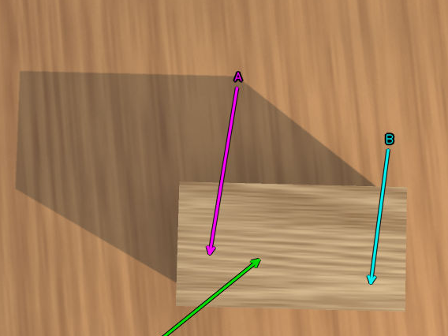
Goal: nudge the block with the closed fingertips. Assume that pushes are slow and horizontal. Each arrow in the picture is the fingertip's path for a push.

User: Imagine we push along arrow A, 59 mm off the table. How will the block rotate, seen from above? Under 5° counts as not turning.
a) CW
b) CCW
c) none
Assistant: b
